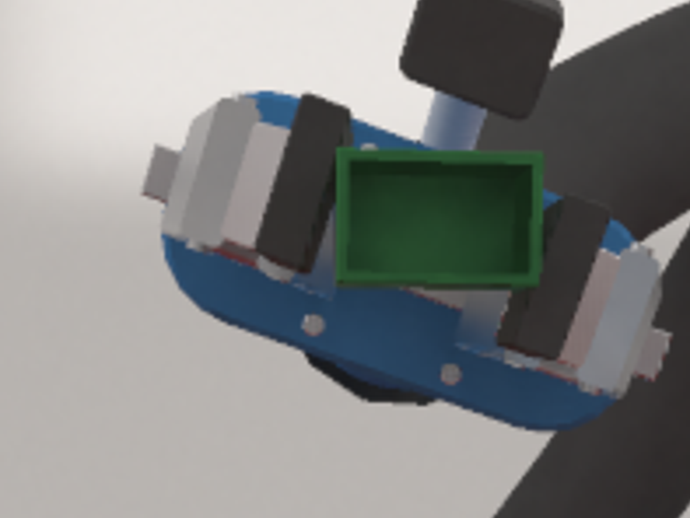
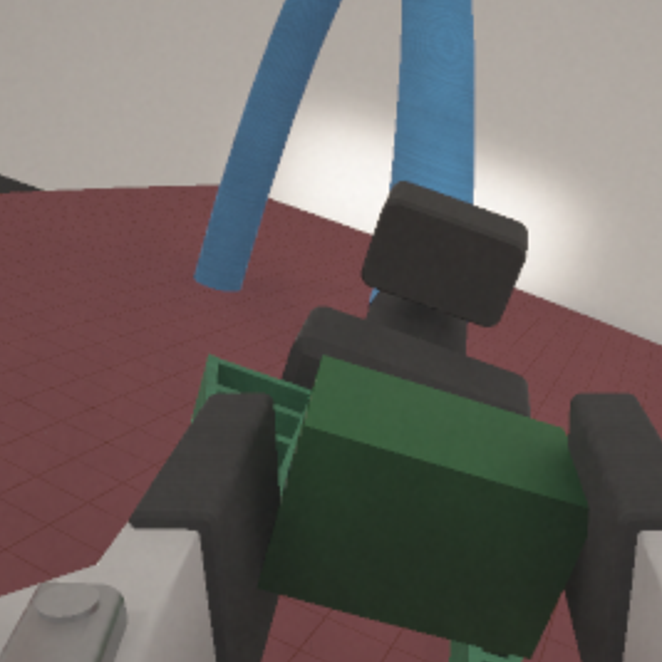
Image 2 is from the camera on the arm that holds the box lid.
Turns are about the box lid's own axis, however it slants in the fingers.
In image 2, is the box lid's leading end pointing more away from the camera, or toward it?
away
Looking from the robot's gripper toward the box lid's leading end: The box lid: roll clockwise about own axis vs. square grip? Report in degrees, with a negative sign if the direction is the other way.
18.5
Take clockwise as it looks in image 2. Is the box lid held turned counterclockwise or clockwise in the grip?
clockwise
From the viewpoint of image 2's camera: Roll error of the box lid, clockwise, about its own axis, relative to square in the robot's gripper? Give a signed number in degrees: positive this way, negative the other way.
18.5
